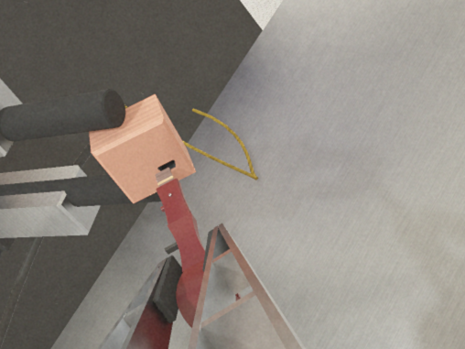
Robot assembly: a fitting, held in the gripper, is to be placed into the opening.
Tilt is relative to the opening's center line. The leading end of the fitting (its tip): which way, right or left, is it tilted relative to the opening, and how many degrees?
Left, 2°

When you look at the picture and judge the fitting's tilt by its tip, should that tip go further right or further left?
The tip should go further right.

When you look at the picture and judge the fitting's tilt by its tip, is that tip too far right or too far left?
The tip is too far left.

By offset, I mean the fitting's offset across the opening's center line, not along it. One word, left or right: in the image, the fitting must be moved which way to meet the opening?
right
